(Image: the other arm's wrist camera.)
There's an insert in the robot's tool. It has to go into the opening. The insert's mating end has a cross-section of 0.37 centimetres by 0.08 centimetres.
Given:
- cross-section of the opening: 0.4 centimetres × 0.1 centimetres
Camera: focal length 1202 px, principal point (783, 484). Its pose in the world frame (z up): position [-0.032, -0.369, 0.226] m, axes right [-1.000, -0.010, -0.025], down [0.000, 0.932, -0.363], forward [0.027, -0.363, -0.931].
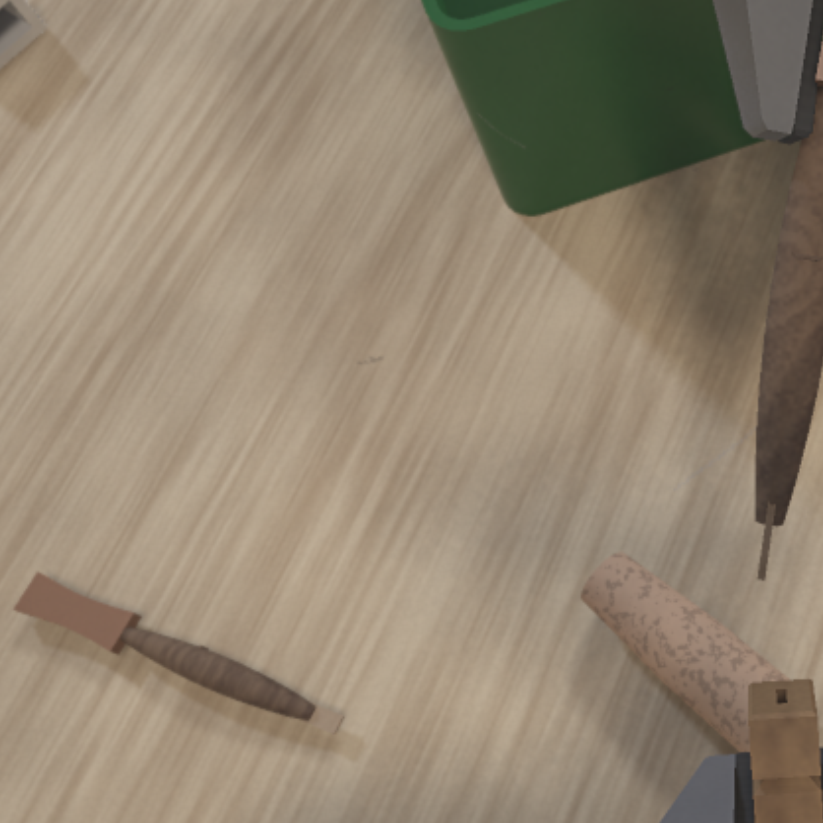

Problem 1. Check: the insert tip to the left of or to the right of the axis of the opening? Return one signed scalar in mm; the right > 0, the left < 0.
-1
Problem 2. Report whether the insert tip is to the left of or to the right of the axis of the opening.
Left
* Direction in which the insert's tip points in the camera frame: [-0.14, 0.97, 0.17]
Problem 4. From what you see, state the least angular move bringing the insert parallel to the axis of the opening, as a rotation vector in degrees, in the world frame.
[-1, 6, 10]
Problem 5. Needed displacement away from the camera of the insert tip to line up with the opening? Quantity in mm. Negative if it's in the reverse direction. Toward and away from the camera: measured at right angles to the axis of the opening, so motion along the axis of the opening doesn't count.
-3
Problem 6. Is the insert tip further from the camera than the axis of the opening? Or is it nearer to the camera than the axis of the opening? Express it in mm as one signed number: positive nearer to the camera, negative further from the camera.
-3
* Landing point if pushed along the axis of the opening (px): (768, 687)
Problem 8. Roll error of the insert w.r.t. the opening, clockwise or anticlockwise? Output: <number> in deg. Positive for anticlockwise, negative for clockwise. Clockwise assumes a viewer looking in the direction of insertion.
-2.6
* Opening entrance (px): (781, 696)
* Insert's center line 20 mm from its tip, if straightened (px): (748, 376)
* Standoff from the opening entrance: 12 mm
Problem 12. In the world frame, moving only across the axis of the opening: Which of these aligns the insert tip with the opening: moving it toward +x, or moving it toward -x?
-x
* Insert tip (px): (761, 575)
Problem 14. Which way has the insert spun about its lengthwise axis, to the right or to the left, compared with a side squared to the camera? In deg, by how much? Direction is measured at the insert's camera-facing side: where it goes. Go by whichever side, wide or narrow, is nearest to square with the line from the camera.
0.1 degrees left
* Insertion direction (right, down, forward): [0.06, 0.98, 0.19]
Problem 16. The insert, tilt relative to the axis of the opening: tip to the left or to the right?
Left
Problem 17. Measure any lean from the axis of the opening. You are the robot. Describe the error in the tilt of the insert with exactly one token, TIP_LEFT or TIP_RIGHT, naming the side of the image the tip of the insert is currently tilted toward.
TIP_LEFT
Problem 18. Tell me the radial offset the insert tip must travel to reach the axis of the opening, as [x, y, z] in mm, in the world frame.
[-1.4, 1.3, 2.2]
